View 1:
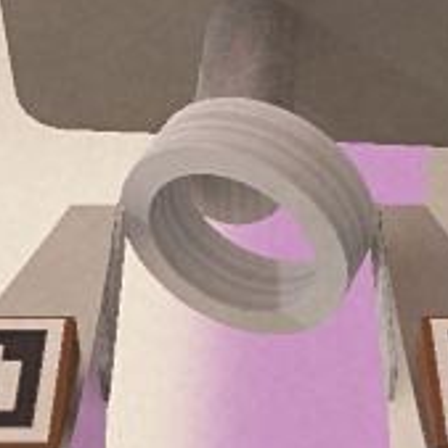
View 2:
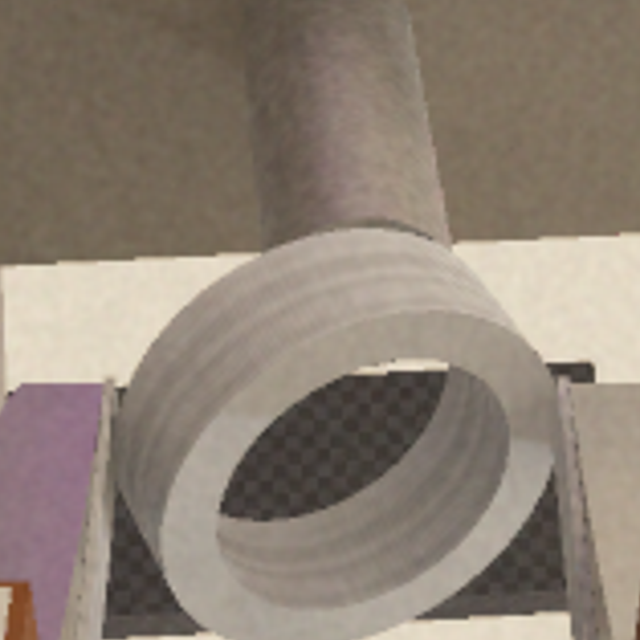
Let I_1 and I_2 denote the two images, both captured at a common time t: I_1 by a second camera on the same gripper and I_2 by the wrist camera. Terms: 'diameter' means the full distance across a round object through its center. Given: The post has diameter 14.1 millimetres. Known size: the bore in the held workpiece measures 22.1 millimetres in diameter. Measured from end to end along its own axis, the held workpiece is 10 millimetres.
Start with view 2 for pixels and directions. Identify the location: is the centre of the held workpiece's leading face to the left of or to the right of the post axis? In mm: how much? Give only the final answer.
4.6 mm left
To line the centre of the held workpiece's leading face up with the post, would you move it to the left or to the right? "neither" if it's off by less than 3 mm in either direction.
Right
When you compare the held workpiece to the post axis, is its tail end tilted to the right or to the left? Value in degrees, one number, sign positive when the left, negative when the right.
-19
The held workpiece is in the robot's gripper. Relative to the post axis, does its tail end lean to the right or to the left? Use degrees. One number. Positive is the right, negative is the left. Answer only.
19
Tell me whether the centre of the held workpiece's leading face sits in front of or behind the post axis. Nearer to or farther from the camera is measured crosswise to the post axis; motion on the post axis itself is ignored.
Behind
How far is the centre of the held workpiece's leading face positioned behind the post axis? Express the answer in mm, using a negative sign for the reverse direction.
4.0
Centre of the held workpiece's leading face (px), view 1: (263,194)
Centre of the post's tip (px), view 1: (234,185)
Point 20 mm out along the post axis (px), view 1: (219,294)
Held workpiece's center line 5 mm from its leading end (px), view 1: (247,219)
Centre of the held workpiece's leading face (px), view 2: (309,402)
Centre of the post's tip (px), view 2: (361,295)
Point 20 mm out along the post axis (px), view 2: (387,487)
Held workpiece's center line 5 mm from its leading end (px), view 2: (337,445)
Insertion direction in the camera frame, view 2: [-0.08, -0.70, 0.71]
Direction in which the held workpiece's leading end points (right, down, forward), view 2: [-0.40, -0.63, 0.67]
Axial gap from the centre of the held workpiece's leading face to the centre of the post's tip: 6.4 mm
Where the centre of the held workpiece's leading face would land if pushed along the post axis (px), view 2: (303,344)
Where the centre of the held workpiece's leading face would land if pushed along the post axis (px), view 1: (266,161)
